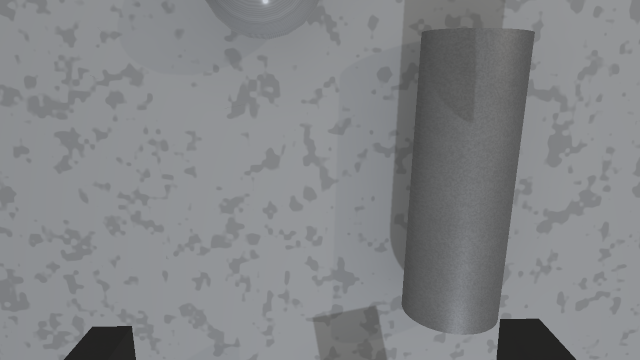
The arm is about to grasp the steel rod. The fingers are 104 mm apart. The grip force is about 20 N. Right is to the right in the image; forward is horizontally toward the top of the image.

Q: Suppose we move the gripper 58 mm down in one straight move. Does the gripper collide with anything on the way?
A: Yes.
